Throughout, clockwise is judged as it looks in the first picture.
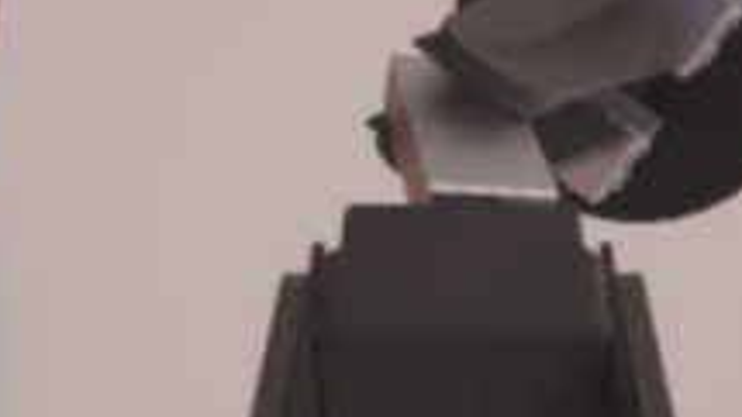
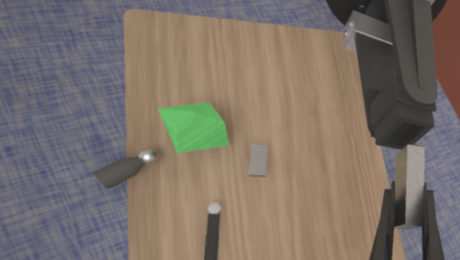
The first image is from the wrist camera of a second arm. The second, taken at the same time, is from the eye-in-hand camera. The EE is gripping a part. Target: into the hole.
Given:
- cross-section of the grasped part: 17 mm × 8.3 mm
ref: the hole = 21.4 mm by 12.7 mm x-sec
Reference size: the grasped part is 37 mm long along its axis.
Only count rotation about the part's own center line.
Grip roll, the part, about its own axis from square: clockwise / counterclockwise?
Counterclockwise
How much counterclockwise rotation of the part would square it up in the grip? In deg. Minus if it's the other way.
-20
